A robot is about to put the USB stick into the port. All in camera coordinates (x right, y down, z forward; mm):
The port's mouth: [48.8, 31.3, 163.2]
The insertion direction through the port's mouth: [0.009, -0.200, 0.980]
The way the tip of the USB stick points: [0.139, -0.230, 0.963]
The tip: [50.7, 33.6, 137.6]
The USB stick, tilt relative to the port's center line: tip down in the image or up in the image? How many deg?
up, 1.9°
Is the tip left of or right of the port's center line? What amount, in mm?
right, 2.1 mm
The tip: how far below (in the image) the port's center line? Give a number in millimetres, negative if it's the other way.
-2.9
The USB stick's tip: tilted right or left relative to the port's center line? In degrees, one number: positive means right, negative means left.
+7.5
